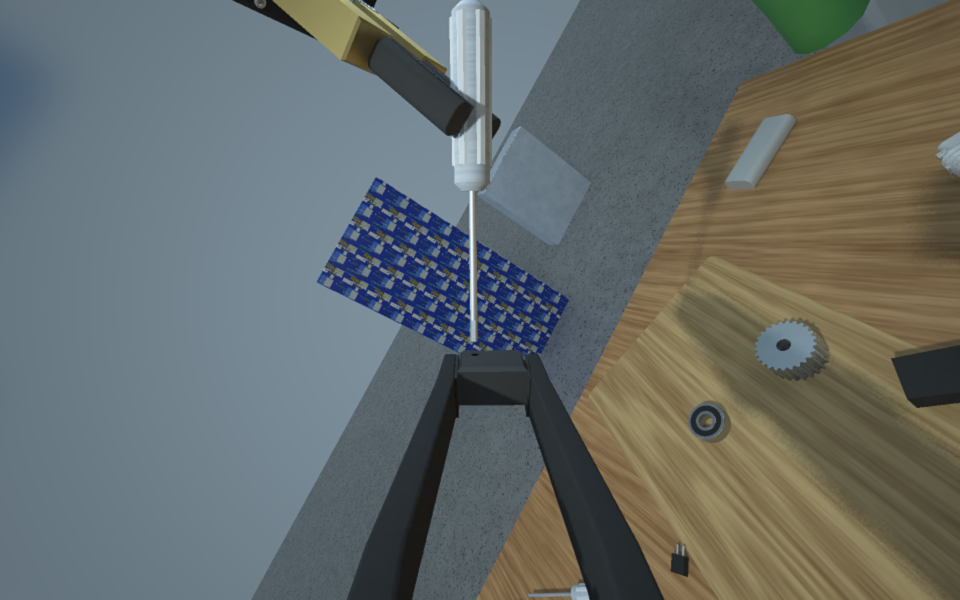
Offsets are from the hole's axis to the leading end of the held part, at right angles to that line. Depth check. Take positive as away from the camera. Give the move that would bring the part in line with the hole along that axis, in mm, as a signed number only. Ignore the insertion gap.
-7.7
